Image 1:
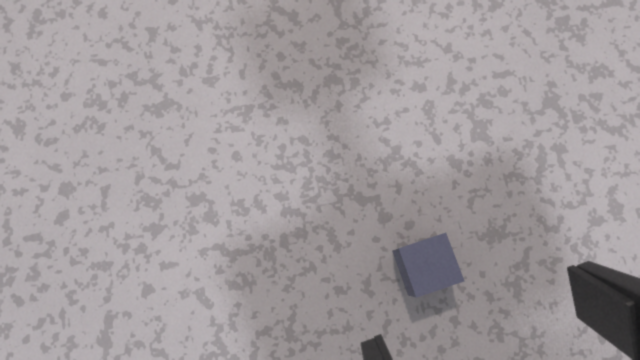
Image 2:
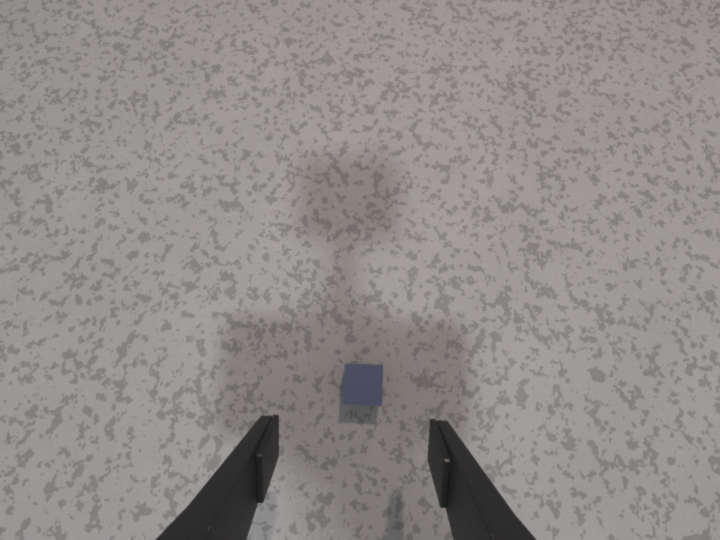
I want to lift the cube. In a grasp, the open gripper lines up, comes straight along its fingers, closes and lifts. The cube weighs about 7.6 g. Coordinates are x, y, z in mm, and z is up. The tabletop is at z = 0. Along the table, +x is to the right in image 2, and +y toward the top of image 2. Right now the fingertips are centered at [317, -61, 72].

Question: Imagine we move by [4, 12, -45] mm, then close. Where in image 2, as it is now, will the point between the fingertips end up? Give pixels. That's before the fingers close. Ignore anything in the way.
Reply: [362, 396]

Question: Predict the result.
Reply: The fingers miss it, and close on air.
